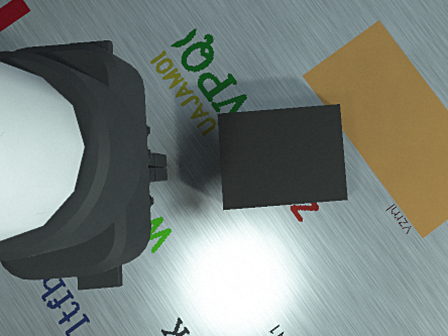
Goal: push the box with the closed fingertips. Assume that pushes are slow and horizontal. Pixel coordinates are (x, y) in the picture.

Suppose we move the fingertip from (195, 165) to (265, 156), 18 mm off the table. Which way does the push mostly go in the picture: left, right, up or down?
right

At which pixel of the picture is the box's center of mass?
(284, 157)

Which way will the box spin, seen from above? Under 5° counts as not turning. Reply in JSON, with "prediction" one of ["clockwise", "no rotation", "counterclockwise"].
{"prediction": "no rotation"}
